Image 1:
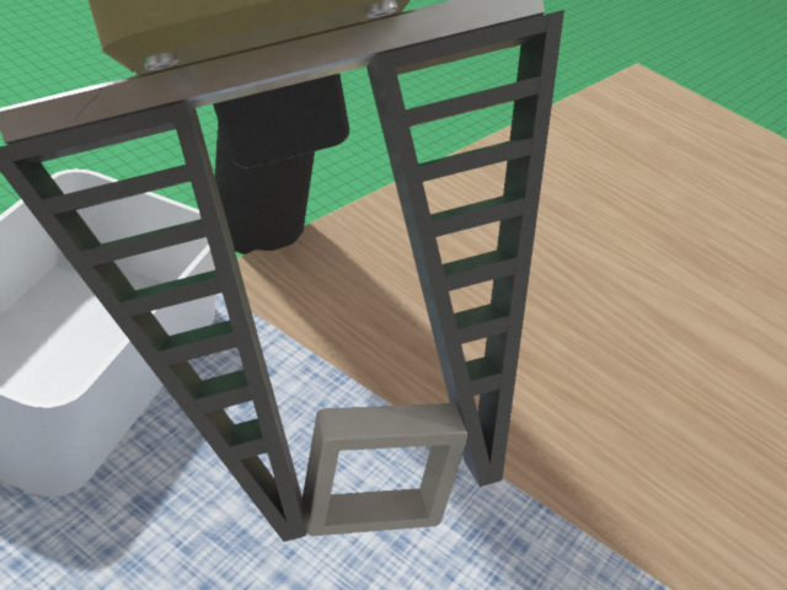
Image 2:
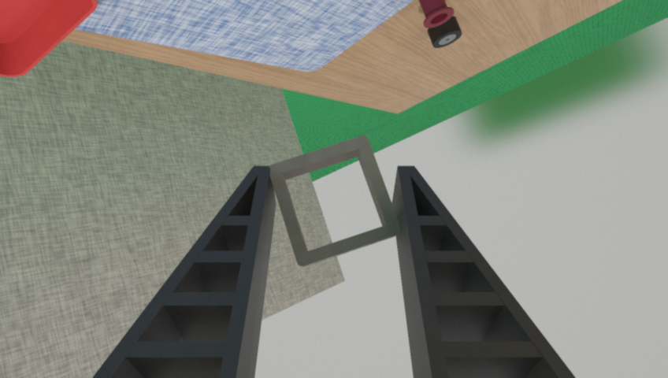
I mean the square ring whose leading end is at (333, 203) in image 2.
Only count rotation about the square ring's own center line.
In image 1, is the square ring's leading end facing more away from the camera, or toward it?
Toward
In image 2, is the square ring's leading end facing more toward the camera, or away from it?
Away
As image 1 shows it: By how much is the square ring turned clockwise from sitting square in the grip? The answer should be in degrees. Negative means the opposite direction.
18
